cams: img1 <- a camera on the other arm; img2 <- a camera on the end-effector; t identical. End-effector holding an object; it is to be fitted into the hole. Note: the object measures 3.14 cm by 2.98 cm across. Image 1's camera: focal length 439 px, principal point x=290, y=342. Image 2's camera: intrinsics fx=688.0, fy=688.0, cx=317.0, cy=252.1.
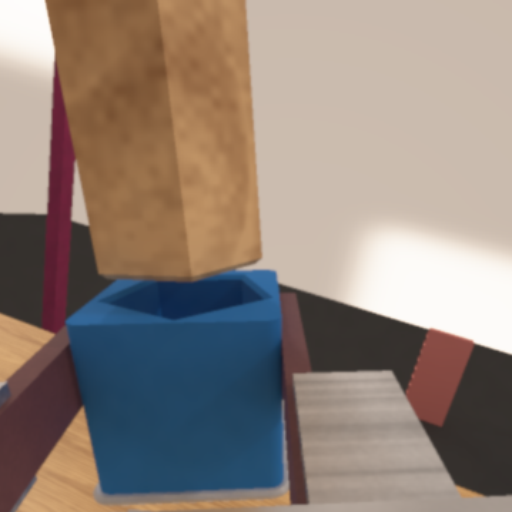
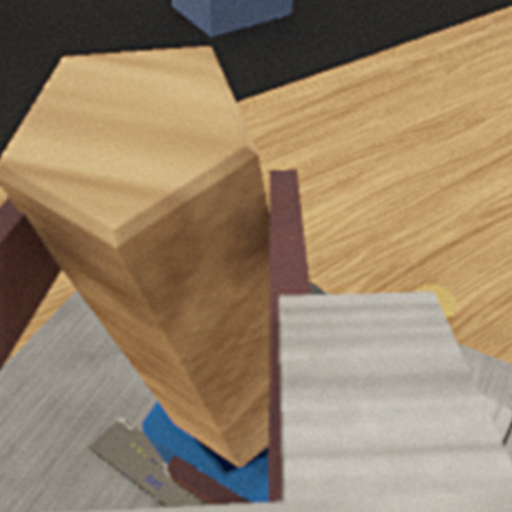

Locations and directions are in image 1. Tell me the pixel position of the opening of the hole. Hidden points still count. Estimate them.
x=190, y=291
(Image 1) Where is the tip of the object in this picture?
x=183, y=267
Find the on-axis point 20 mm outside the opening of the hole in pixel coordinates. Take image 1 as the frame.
x=180, y=191
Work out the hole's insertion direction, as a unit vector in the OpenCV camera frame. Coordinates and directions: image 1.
[0.00, 0.93, 0.38]
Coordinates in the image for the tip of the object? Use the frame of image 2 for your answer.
x=240, y=400
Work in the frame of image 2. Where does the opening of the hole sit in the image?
x=244, y=404
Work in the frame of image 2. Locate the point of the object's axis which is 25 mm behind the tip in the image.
x=224, y=362
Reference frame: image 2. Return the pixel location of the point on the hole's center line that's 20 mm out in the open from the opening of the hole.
x=236, y=374
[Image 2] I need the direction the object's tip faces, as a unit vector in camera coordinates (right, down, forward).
[0.04, 0.51, 0.86]
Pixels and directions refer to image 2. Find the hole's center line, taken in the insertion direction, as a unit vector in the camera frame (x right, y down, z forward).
[0.00, 0.53, 0.85]
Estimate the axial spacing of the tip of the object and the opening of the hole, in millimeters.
5.3
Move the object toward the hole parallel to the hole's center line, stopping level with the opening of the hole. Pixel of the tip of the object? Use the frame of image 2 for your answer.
x=242, y=407
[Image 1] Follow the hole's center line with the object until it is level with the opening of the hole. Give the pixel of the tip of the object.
x=185, y=291
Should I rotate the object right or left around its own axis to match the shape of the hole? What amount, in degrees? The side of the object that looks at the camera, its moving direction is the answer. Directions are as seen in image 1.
15.6 degrees left
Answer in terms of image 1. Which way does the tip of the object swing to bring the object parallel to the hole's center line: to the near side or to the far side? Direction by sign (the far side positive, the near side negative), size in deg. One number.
1.7
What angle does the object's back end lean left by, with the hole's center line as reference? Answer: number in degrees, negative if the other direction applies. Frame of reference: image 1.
1.8
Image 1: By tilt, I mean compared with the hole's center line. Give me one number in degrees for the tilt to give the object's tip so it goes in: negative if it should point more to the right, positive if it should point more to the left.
+1.8°
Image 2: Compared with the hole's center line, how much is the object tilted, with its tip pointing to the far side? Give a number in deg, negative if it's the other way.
0.3
